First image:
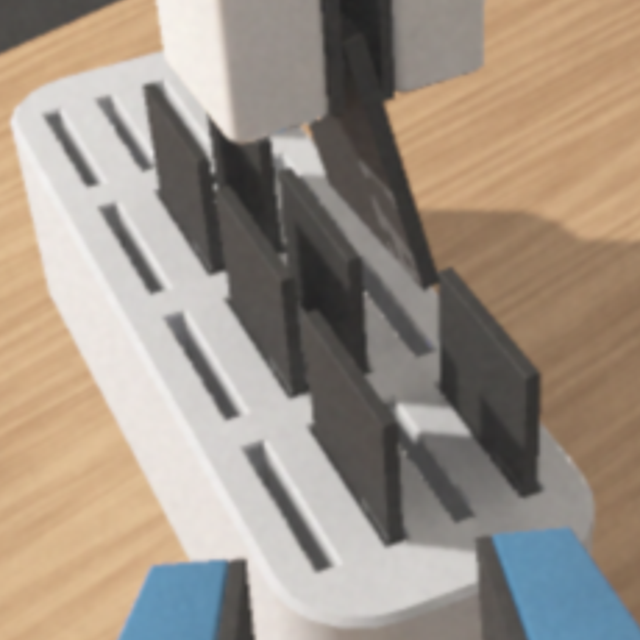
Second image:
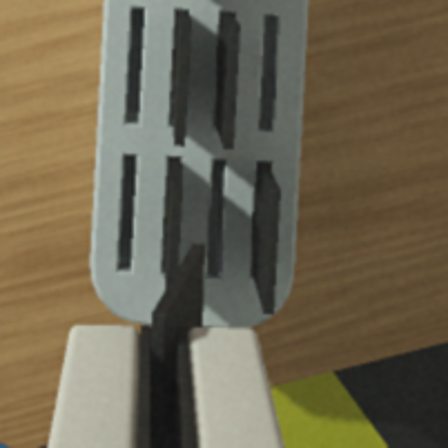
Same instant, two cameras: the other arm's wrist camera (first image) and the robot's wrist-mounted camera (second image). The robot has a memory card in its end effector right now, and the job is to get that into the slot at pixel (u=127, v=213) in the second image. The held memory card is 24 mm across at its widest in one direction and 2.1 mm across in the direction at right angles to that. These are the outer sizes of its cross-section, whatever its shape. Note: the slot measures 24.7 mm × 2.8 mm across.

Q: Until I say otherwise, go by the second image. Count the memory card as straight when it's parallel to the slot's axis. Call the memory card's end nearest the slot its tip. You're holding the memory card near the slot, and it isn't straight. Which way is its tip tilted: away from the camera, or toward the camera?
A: away

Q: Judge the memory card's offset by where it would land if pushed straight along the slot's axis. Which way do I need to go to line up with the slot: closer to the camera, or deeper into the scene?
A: Closer to the camera.

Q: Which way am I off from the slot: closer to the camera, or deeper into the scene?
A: Deeper into the scene.

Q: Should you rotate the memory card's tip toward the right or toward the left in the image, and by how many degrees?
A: Toward the left, 12.9°

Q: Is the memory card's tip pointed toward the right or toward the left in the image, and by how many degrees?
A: Toward the right, 12.9°

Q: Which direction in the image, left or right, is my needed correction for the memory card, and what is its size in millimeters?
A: Left, 13 mm

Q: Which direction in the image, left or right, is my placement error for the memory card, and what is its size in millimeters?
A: Right, 13 mm

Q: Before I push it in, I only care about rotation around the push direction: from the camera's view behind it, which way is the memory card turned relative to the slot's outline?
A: Counterclockwise

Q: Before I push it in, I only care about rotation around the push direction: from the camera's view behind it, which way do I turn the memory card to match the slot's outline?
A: Clockwise

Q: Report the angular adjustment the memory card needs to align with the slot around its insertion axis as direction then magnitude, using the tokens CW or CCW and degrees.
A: CW 1.7
